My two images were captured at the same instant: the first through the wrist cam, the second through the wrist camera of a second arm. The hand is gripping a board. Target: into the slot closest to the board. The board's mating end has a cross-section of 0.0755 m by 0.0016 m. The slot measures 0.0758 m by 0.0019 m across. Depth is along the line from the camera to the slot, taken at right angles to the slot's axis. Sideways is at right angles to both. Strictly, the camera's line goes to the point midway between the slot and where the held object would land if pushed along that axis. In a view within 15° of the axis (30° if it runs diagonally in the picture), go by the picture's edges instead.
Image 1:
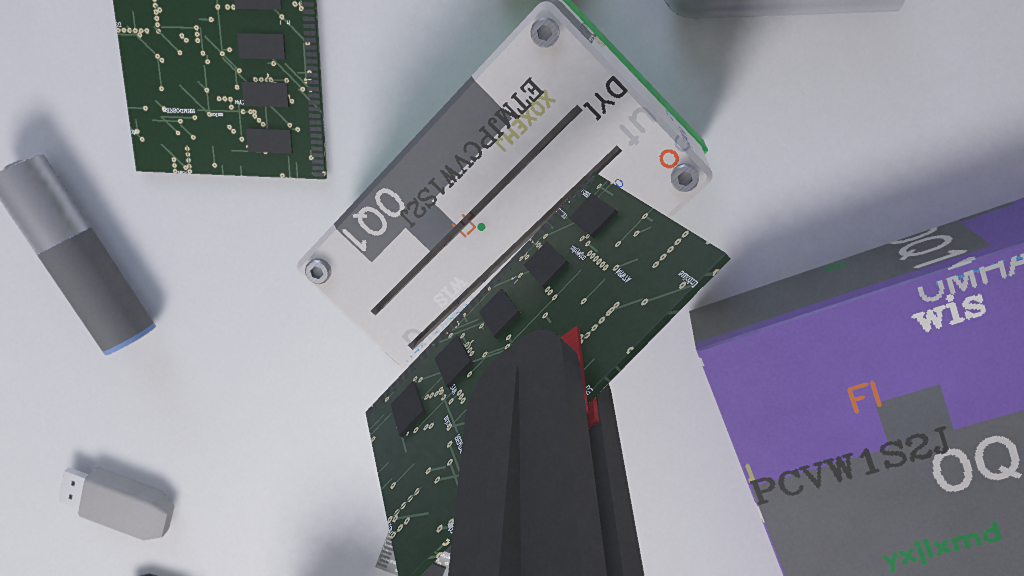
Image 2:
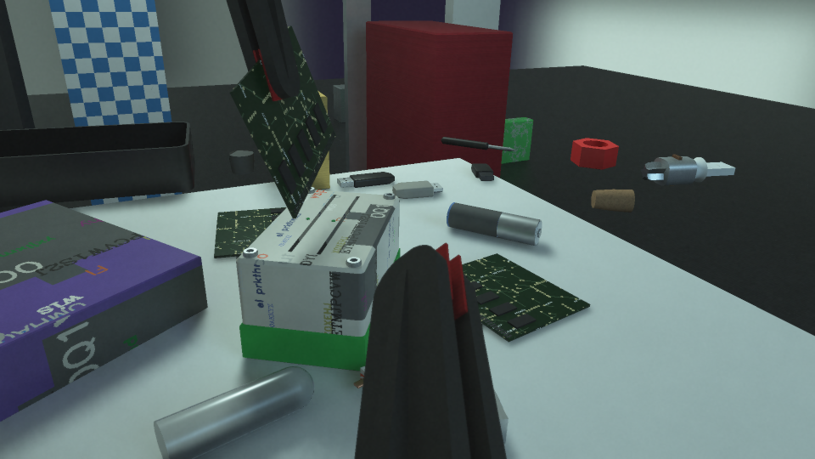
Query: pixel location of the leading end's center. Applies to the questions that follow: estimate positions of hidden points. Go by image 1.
(480, 295)
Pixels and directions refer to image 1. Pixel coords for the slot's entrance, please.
(508, 253)
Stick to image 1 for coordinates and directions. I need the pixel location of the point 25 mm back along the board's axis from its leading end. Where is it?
(507, 337)
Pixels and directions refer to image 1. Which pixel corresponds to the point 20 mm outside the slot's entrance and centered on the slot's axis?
(497, 279)
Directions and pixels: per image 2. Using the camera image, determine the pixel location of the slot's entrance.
(315, 219)
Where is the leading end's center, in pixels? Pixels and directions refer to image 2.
(316, 173)
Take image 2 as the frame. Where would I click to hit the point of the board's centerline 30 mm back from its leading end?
(293, 120)
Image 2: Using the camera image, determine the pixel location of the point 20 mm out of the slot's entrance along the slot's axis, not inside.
(313, 182)
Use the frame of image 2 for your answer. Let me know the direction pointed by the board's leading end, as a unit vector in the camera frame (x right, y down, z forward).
[0.28, 0.78, 0.56]
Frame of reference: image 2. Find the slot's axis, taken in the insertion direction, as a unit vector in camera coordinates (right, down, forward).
[-0.02, 0.92, 0.39]
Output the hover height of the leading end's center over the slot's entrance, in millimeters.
23 mm
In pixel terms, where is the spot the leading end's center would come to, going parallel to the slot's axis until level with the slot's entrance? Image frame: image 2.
(318, 216)
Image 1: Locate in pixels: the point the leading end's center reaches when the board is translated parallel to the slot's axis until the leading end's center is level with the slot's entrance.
(495, 263)
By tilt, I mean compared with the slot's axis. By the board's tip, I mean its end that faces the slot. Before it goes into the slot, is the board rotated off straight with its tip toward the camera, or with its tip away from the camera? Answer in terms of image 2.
It's rotated with its tip away from the camera.
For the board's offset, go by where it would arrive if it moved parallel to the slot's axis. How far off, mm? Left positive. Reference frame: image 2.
-2 mm
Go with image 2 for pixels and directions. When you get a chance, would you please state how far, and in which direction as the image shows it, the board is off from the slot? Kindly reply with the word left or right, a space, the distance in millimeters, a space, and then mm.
right 2 mm
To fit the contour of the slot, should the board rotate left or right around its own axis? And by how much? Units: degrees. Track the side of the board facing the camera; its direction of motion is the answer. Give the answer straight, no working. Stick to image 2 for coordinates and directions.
right, 1°
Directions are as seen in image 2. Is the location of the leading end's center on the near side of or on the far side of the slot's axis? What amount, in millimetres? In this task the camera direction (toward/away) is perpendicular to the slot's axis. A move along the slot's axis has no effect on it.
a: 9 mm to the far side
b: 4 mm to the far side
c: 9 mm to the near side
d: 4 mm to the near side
b
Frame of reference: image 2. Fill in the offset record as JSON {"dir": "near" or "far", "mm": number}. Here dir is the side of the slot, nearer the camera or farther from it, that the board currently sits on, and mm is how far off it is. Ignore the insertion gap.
{"dir": "far", "mm": 4}
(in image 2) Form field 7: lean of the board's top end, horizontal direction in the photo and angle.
Left, 19°
